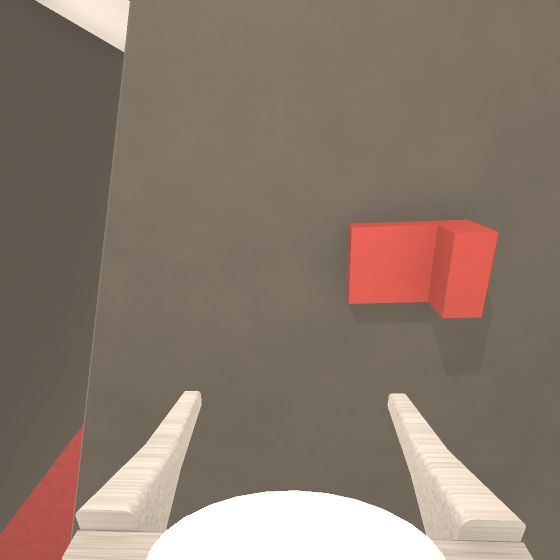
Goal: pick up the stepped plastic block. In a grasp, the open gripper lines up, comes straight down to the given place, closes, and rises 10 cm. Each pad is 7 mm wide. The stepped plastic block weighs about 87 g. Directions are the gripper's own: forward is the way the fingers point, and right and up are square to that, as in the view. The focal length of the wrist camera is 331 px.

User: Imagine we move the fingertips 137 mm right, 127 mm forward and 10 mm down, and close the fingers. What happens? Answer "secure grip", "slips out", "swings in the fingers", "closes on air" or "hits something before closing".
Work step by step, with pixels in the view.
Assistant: Open fingertips: (440, 285) and (535, 286)
Their height above the table: 17 mm
Way in: a finger hits the stepped plastic block at (453, 301).
Answer: hits something before closing

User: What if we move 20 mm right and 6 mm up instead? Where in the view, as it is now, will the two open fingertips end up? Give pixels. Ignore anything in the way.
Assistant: (258, 384) and (451, 386)

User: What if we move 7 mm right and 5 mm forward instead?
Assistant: (224, 388) and (405, 390)

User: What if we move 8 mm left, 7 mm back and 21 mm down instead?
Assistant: (178, 458) and (362, 462)

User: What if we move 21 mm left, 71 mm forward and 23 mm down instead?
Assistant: (199, 343) and (312, 344)

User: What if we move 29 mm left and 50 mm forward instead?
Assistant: (168, 326) and (299, 327)

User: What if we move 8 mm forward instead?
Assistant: (206, 383) and (382, 385)

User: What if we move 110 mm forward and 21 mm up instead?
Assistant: (241, 250) and (344, 250)

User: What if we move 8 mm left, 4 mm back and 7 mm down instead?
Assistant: (179, 420) and (366, 423)
